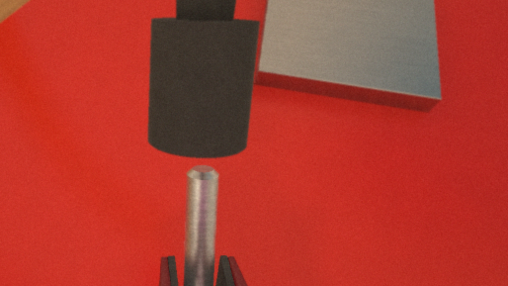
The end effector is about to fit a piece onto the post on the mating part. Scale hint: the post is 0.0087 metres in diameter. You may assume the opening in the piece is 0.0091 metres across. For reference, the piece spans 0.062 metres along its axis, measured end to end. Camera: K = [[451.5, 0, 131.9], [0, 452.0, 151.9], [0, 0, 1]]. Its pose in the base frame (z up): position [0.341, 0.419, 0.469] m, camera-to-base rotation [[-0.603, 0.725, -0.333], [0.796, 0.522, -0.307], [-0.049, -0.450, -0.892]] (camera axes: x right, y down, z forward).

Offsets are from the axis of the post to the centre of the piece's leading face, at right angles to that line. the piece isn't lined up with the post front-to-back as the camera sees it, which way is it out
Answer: forward, toward the camera

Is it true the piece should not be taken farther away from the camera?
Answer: No

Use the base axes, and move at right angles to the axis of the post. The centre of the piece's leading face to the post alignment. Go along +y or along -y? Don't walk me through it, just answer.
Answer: -y

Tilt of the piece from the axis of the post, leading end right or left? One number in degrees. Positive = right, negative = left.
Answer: -2

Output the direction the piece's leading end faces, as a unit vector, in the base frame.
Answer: [0.59, 0.38, -0.71]

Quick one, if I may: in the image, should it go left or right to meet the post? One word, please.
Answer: right

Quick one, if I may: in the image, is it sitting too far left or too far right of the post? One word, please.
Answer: left

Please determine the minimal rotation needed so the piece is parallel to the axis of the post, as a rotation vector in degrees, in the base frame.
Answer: [1, 0, 1]

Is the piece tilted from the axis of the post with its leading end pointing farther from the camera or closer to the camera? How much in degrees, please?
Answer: farther, 1°

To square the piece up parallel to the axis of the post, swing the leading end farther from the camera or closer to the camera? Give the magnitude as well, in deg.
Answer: closer, 1°

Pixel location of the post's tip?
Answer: [202, 168]

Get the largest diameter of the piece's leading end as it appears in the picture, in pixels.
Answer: 99 px

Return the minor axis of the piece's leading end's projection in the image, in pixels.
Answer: 30 px

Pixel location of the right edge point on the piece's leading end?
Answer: [246, 145]

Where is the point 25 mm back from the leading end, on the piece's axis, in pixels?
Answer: [204, 17]

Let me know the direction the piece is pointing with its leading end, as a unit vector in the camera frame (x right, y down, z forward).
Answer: [-0.02, 0.95, 0.33]

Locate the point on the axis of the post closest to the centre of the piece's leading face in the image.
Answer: [204, 116]

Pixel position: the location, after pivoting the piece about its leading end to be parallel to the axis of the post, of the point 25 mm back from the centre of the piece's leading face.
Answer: [200, 17]

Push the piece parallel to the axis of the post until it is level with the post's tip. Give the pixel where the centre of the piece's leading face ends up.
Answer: [194, 205]
